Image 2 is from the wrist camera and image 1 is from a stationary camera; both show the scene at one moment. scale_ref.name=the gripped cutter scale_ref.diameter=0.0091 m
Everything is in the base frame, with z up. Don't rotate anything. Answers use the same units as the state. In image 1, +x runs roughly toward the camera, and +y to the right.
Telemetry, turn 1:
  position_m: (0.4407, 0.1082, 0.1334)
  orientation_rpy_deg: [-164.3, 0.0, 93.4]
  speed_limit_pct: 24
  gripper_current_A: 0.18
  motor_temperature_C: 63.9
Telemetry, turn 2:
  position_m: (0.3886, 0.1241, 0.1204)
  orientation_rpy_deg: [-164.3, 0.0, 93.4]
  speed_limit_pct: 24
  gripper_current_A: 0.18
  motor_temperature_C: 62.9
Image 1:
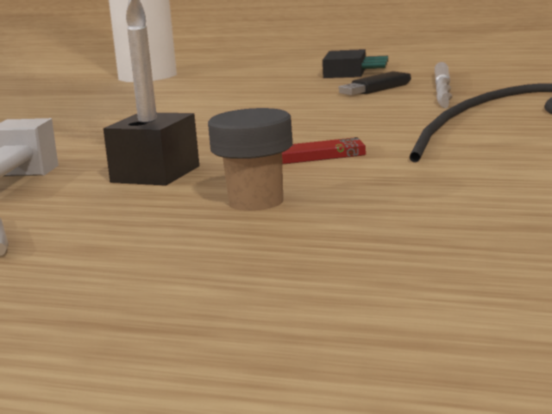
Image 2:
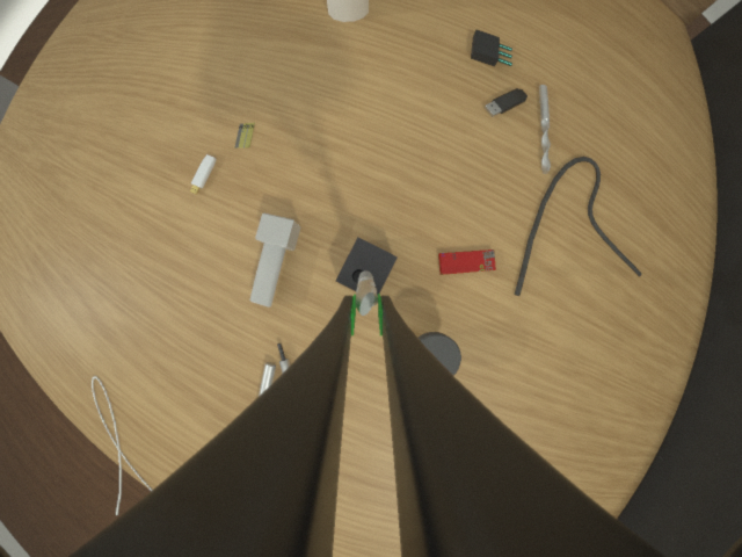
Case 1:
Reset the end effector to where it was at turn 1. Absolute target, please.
(0.4407, 0.1082, 0.1334)

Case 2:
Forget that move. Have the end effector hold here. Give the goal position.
(0.3886, 0.1241, 0.1204)
